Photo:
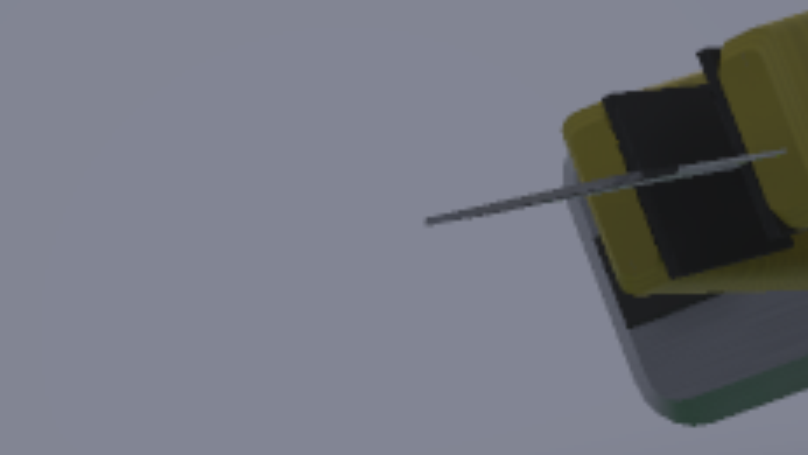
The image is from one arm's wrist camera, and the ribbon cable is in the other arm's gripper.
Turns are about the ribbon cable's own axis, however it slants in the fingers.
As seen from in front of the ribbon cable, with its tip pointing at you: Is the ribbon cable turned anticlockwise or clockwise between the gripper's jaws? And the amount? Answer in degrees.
10° clockwise
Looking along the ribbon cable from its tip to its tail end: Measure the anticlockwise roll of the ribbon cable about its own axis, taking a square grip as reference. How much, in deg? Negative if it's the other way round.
-10
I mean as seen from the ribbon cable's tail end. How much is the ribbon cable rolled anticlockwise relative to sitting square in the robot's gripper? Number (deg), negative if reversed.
10
